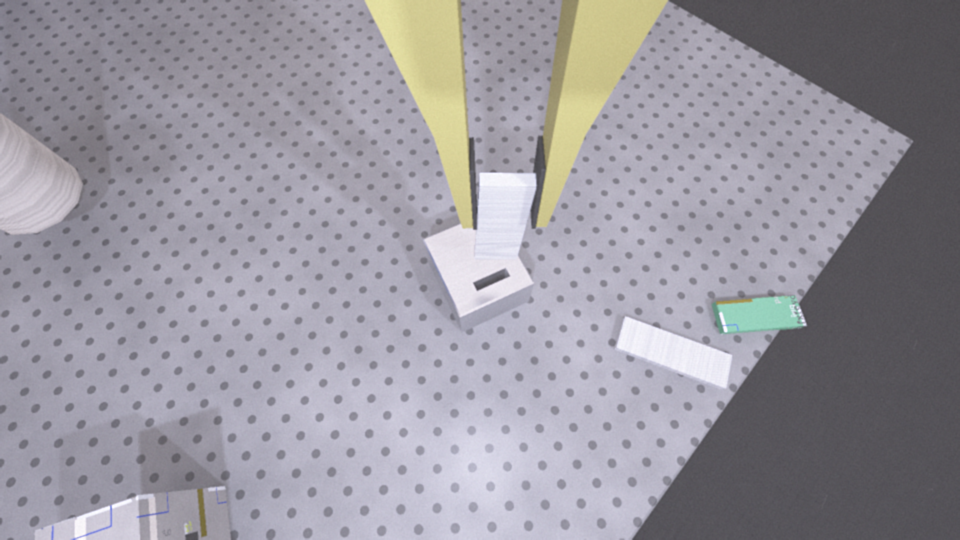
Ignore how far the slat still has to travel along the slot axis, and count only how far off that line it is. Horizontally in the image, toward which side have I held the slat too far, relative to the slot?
The right.
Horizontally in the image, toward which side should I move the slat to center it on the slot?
The left.
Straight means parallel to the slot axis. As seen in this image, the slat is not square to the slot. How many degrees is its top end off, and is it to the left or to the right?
2 degrees, to the right
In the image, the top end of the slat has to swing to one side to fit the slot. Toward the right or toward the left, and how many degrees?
Toward the left, 2°
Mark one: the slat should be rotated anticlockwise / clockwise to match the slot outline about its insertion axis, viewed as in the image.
anticlockwise
